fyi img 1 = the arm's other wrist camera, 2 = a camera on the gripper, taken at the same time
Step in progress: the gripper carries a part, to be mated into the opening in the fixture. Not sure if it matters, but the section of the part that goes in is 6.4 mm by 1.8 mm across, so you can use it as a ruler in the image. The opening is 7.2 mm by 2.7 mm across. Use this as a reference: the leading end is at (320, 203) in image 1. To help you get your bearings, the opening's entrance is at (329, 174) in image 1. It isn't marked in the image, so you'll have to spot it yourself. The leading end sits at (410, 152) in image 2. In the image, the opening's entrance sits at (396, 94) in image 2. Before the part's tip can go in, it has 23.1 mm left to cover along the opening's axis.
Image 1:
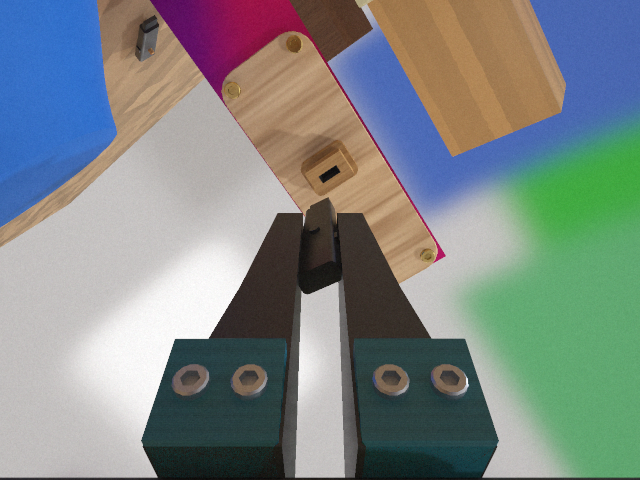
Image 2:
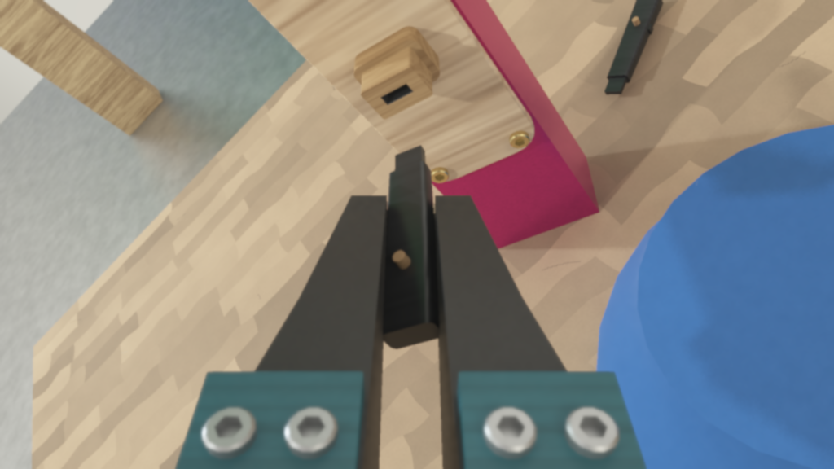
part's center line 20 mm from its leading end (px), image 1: (320, 230)
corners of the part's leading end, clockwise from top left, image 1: (310, 205), (328, 196), (331, 201), (312, 210)
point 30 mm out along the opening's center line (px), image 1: (330, 197)
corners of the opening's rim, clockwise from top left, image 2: (381, 97), (406, 84), (412, 91), (387, 104)
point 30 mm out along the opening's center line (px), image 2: (396, 188)
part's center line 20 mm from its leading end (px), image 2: (410, 222)
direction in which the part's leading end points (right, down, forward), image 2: [-0.01, -0.76, 0.65]
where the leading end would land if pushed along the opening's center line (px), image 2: (409, 81)
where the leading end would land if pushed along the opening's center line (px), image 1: (321, 185)
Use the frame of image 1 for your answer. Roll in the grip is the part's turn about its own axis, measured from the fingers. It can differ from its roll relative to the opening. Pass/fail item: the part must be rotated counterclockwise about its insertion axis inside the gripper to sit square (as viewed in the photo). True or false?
False
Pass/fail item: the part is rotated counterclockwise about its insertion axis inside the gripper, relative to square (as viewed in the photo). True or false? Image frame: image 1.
True
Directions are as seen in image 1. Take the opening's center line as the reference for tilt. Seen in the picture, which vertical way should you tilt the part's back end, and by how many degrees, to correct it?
Up, 4°
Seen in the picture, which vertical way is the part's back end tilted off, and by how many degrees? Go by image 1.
Down, 4°
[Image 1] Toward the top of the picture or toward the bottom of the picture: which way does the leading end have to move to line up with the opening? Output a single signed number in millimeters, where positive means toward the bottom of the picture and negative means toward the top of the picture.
-3.9
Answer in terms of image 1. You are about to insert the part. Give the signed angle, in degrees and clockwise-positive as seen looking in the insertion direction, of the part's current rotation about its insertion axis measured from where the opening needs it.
+6°
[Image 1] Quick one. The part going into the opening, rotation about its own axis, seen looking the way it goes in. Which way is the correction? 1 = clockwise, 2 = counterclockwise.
2
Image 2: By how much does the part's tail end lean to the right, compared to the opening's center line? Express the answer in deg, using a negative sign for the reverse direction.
0
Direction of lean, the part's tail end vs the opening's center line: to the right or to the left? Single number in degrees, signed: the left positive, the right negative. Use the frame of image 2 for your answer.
0
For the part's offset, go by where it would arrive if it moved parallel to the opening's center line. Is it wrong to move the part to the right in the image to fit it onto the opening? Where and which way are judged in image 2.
Yes
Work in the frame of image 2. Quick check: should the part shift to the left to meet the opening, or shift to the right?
It should shift to the left.
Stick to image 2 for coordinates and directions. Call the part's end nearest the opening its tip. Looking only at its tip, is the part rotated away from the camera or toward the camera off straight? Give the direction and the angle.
Away from the camera, 4°
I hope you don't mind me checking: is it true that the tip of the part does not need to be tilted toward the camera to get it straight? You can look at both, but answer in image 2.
No
